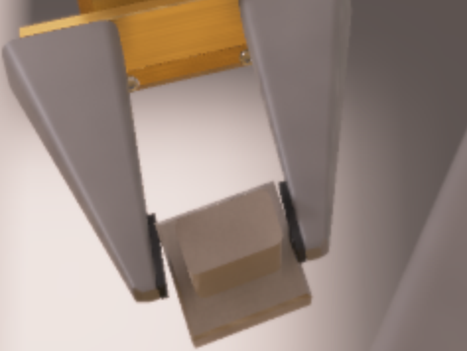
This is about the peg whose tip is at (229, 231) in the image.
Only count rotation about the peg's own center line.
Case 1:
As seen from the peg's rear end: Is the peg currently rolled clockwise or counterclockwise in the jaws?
clockwise
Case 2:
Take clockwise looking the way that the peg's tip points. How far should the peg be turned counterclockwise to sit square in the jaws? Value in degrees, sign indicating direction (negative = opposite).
6
